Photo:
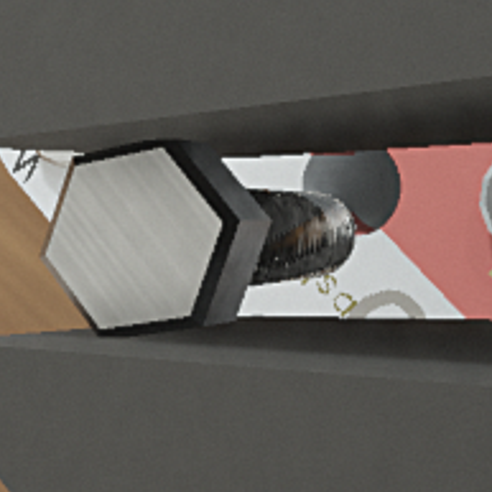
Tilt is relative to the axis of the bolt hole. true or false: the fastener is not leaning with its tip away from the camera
false
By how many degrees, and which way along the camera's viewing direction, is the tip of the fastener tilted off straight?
5° away from the camera
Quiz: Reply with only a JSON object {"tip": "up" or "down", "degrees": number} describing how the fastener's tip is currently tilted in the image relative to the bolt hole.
{"tip": "down", "degrees": 2}
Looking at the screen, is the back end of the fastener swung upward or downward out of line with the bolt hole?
upward
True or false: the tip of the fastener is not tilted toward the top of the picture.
True
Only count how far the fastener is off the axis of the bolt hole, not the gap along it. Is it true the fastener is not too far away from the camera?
Yes
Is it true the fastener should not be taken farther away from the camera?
No
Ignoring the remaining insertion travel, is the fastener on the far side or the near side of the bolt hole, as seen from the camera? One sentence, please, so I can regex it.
It is on the near side.
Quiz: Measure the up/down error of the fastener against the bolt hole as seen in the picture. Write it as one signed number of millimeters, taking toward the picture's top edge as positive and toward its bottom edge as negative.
-2 mm
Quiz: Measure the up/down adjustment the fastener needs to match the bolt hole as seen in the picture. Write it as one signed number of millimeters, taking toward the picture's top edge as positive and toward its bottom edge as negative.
+2 mm
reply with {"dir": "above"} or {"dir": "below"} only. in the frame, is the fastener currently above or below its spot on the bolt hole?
{"dir": "below"}
